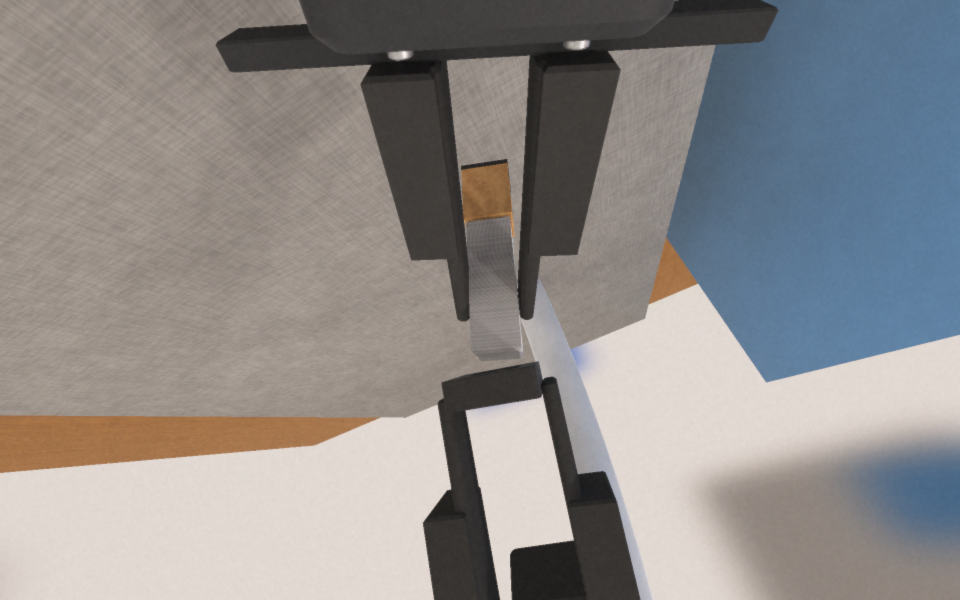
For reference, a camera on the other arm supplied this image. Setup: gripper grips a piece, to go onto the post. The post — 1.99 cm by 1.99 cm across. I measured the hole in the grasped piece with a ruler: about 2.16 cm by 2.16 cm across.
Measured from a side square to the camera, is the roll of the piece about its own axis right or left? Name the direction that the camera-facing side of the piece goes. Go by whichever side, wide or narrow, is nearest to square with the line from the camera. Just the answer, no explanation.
left

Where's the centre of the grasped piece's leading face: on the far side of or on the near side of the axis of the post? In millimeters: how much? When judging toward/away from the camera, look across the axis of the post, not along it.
Unclear from this view: somewhere between 2 mm to the near side and 8 mm to the far side. I'd look again from closer, or from another side.

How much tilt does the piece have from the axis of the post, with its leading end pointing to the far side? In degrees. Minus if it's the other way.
-11

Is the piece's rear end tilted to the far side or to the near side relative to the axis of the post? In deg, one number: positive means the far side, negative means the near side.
11

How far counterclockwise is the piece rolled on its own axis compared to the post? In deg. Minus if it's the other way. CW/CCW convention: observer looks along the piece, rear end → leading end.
5

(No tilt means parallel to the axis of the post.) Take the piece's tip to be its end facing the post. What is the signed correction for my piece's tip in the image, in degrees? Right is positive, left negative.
8°

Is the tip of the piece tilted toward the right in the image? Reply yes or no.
no
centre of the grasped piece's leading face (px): (494,370)
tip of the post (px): (498,356)
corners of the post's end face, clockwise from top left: (474,354), (518,350), (520,358), (481,361)
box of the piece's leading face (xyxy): [439, 360, 539, 382]
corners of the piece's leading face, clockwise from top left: (439,382), (464,374), (539,360), (534,365)
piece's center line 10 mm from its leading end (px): (499,395)
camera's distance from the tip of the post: 14.5 cm
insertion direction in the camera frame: [-0.05, -0.94, 0.34]
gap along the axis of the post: 6 mm
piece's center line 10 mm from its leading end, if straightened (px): (495,395)
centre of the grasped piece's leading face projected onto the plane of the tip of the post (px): (493,356)
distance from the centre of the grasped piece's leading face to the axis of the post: 2 mm
